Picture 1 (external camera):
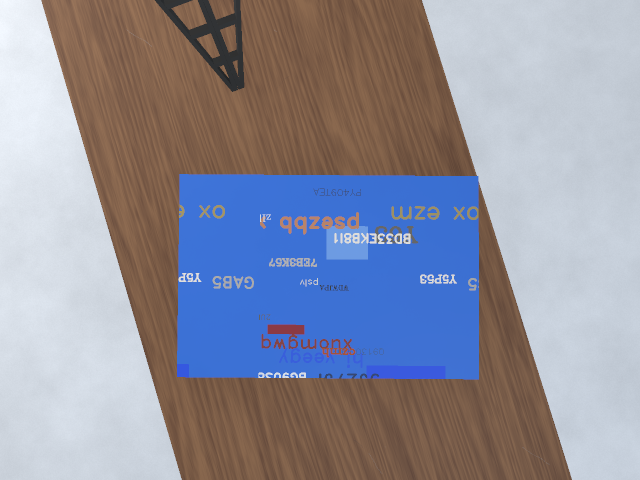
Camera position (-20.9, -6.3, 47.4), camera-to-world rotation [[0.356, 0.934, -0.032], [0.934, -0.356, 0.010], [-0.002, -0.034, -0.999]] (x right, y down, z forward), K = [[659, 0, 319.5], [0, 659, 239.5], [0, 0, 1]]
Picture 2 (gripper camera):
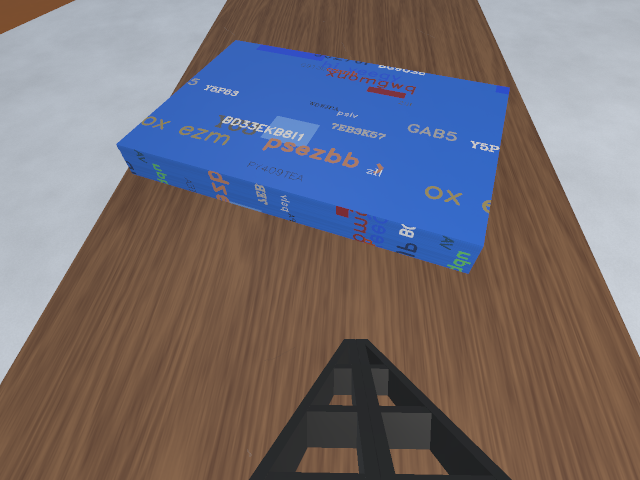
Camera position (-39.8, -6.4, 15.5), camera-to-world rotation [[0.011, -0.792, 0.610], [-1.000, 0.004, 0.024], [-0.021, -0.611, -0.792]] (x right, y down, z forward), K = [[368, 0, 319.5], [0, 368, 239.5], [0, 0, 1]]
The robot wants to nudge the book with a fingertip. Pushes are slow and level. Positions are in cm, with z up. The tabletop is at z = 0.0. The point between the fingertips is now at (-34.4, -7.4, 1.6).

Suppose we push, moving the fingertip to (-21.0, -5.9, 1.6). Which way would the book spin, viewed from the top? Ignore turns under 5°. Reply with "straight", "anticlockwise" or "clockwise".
straight

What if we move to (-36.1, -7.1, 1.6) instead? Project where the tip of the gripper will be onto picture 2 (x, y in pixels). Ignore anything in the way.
(350, 395)

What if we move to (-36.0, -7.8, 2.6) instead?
(370, 384)

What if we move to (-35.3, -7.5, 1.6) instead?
(361, 372)
